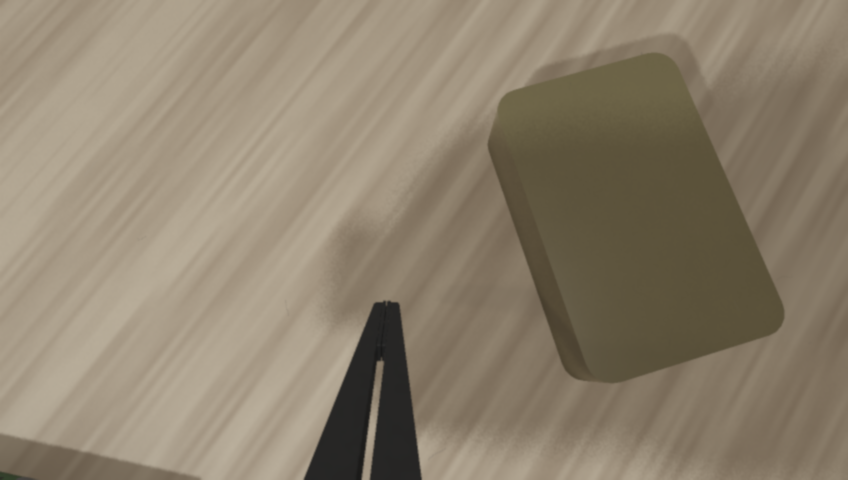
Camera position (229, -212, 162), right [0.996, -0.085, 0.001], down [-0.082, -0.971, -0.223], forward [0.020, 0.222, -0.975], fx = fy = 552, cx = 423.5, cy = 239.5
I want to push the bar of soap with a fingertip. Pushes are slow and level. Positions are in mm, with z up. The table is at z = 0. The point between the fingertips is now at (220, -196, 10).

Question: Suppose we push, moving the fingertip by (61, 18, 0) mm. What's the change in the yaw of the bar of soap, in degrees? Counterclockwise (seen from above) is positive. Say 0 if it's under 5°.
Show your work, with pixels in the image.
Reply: The push goes from (387, 307) to (597, 227).
In the image, it goes mostly right.
The center of mass is at (619, 218).
The push's line passes through the center of mass.
Pushing right, through the center of mass, slides it with almost no turn.
Answer: 0

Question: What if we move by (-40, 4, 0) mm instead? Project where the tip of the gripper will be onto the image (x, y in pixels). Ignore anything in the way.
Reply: (242, 304)
